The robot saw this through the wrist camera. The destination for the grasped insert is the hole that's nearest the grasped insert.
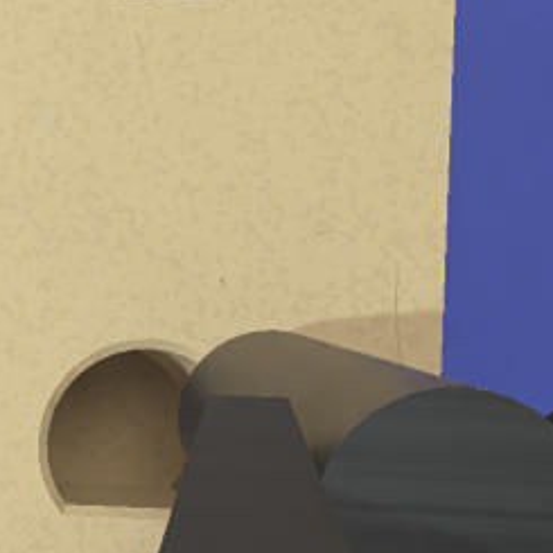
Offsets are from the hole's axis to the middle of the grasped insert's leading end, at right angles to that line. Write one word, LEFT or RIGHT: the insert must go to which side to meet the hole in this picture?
LEFT
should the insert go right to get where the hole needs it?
no
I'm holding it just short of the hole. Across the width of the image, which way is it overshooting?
To the right.
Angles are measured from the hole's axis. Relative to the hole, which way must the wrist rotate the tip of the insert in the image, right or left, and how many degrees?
Left, 3.9 degrees
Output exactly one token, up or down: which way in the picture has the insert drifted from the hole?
up
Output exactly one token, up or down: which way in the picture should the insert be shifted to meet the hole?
down
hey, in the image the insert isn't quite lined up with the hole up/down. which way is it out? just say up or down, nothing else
up
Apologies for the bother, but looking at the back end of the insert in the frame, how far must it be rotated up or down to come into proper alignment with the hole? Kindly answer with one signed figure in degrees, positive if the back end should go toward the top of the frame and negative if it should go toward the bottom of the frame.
+2.9°
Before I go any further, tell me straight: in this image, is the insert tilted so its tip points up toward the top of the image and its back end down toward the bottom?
Yes
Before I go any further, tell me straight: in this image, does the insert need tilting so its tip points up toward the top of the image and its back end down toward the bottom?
No
